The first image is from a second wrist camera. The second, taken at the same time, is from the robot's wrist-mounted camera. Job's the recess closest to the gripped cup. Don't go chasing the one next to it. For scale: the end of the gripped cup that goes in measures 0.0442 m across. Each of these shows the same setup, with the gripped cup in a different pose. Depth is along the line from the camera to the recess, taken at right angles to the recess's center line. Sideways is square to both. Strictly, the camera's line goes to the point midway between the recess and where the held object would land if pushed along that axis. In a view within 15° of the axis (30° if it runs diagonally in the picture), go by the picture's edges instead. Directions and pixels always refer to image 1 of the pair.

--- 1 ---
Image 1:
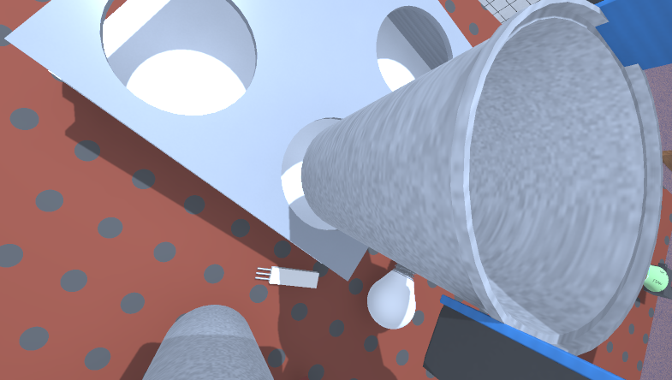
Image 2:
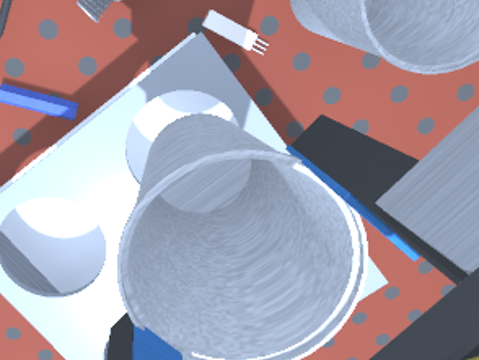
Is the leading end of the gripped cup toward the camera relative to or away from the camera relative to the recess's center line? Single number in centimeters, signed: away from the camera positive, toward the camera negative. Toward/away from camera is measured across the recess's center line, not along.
-0.45
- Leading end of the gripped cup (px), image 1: (351, 175)
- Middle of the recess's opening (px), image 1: (336, 174)
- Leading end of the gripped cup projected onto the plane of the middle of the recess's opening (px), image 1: (328, 175)
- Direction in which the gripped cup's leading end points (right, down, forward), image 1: [-0.42, 0.00, 0.91]

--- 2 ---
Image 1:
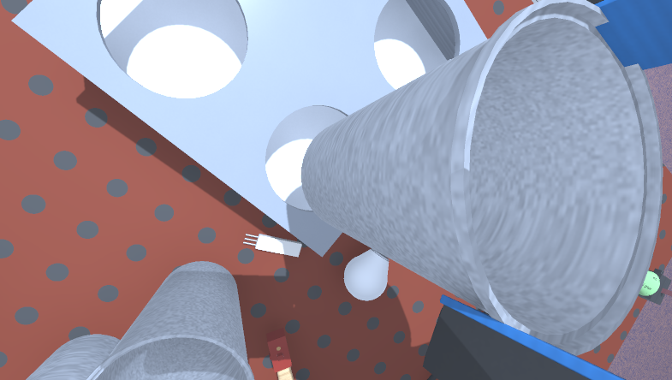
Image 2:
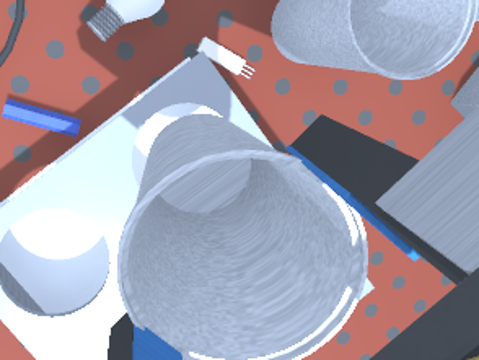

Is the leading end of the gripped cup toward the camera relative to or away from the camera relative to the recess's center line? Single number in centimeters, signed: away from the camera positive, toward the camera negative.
+0.30
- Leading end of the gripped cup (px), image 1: (351, 175)
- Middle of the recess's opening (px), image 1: (319, 160)
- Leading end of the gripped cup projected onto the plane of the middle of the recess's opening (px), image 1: (324, 163)
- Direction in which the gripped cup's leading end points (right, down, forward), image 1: [-0.42, 0.00, 0.91]

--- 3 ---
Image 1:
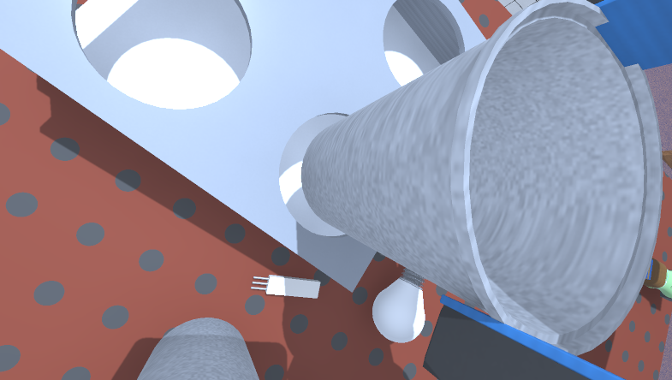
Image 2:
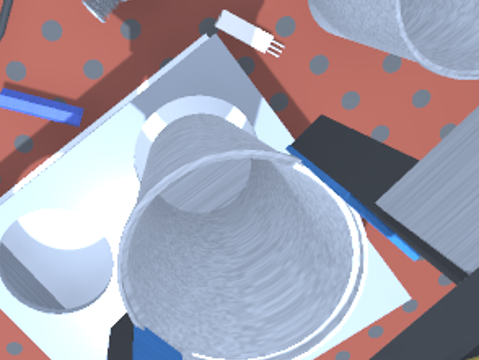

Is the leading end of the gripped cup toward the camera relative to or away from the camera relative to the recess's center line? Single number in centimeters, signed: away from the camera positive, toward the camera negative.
0.00
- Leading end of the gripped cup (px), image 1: (351, 175)
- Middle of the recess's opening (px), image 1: (339, 175)
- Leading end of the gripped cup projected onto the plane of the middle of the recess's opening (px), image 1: (339, 175)
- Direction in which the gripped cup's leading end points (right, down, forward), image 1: [-0.42, 0.00, 0.91]

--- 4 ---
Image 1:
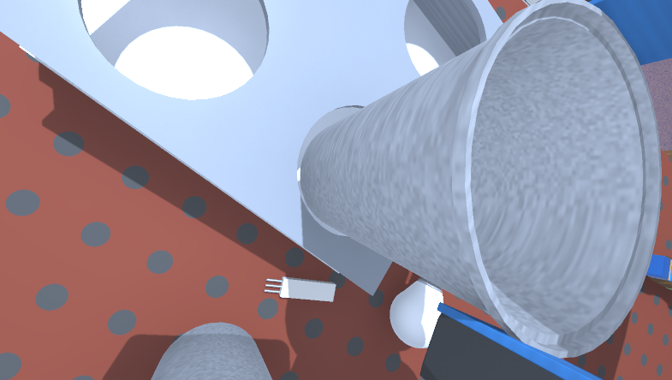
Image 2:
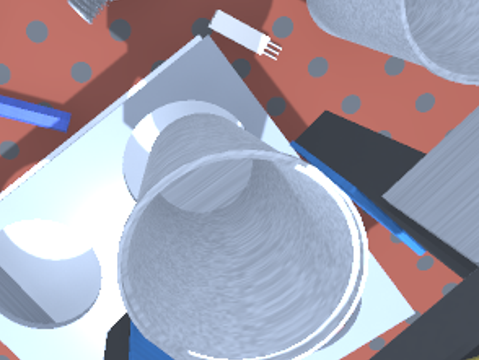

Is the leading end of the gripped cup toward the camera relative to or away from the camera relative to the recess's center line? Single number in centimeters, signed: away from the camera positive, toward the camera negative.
-0.47
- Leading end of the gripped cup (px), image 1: (350, 176)
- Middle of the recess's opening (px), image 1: (359, 171)
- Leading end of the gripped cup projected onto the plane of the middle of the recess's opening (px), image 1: (350, 176)
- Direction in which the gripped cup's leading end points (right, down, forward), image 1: [-0.42, 0.00, 0.91]
